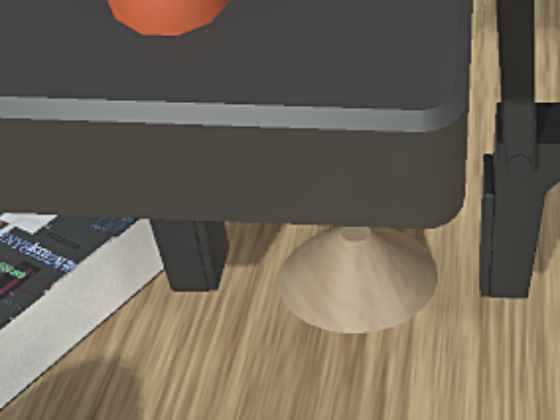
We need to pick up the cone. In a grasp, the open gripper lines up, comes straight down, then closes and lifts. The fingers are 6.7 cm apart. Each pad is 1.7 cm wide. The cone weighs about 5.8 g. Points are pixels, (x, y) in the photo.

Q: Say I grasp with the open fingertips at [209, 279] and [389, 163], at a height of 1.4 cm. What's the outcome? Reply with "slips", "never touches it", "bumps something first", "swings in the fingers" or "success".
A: never touches it
